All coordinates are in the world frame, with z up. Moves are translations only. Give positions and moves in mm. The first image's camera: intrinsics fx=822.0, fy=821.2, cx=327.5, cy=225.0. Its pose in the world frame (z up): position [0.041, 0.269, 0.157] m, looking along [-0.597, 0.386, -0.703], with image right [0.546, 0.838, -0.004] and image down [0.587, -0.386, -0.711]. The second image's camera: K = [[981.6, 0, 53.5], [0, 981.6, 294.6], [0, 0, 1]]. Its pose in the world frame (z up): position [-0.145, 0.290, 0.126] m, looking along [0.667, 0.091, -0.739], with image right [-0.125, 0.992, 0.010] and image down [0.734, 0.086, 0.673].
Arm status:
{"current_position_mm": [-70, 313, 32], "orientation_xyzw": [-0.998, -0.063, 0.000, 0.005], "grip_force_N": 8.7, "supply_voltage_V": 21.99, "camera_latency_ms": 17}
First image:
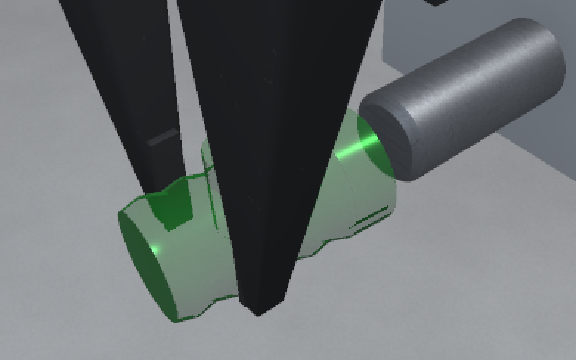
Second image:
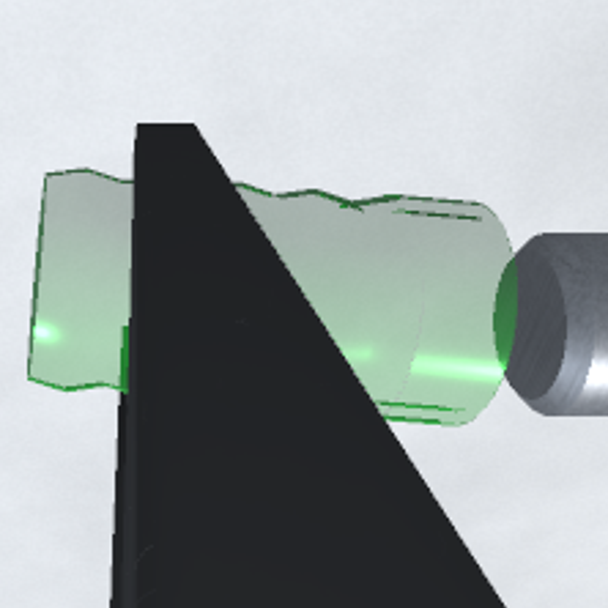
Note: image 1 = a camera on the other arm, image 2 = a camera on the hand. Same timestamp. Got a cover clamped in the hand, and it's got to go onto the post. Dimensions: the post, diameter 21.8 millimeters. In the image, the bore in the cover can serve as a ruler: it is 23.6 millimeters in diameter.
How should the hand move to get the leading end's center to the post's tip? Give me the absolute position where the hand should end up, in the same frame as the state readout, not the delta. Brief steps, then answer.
Now at [-70, 313, 32]
Move by [-1, 7, 2]
x: -70 - 1 = -71
y: 313 + 7 = 320
z: 32 + 2 = 34
So: [-71, 320, 34]
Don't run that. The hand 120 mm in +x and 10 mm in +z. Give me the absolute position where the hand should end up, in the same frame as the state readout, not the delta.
[50, 313, 42]
